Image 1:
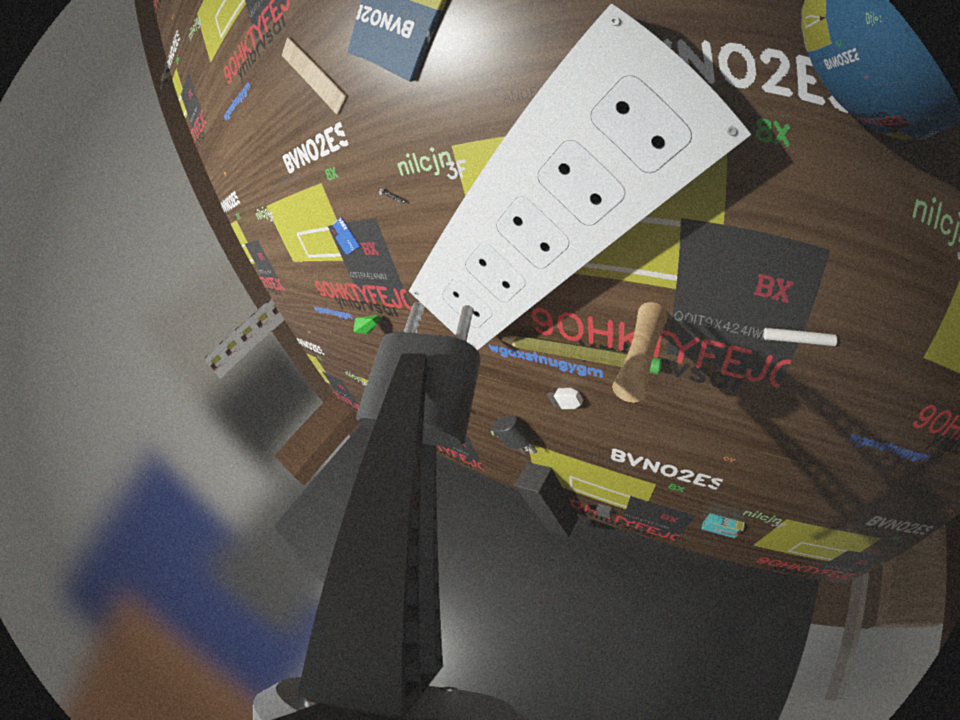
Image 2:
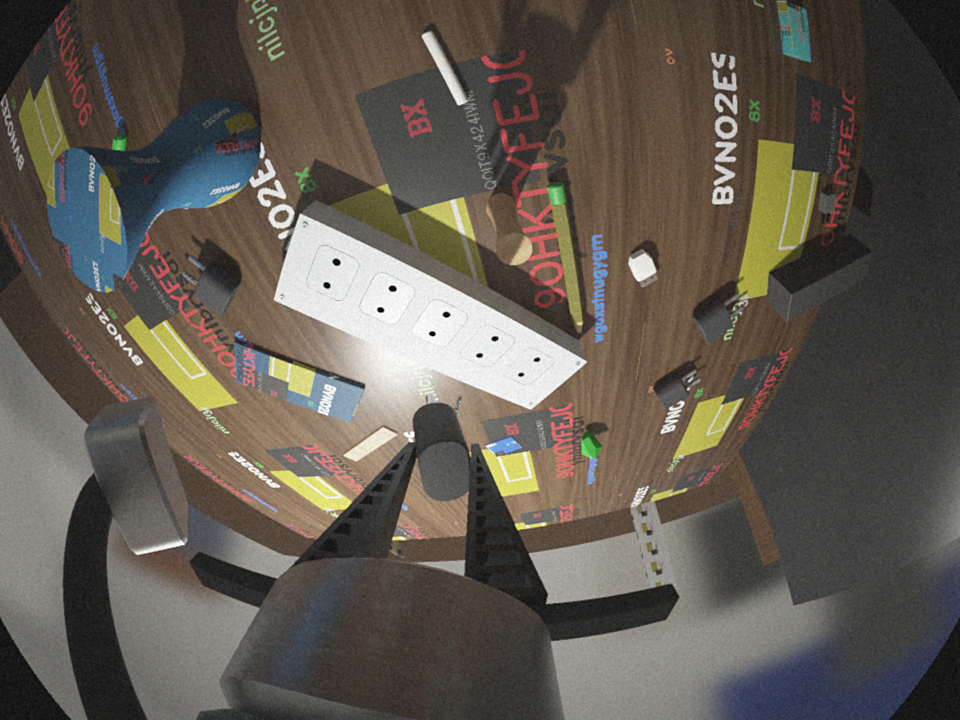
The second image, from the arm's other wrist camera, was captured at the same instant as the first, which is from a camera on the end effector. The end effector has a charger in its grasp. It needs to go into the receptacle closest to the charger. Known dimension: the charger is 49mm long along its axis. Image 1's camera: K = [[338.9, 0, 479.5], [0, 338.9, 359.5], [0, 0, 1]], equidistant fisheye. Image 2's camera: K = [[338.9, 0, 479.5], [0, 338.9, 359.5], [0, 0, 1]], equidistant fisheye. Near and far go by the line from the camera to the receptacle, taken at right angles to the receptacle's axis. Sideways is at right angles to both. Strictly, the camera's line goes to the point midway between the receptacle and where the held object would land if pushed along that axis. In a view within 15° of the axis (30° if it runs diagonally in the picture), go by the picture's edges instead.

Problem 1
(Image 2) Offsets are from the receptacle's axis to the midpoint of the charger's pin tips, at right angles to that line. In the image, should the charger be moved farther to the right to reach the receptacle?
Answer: Yes

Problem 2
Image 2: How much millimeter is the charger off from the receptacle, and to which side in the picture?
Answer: 1 mm to the left

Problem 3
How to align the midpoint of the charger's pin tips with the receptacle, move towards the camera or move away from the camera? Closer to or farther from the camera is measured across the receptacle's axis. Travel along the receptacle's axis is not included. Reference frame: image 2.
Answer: towards

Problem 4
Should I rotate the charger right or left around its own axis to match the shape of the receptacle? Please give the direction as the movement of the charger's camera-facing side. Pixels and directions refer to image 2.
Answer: right

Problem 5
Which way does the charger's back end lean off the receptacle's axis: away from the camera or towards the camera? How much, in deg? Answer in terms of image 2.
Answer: towards, 23°

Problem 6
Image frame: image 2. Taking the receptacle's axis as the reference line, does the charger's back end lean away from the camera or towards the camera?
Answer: towards
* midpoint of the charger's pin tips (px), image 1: [443, 306]
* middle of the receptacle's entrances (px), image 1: [531, 234]
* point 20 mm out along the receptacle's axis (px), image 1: [513, 250]
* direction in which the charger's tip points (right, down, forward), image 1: [0.17, -0.86, 0.48]
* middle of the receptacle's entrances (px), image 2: [439, 324]
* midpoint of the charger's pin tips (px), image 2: [431, 412]
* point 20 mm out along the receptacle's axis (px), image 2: [437, 344]
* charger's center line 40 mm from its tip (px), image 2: [442, 460]
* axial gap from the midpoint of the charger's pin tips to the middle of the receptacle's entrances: 70 mm
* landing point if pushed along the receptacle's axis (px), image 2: [437, 328]
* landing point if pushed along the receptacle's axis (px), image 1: [525, 229]

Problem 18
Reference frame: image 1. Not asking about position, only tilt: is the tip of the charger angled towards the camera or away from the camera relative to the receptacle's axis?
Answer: away

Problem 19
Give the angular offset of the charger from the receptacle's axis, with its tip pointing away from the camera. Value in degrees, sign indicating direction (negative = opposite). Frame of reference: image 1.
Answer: 4
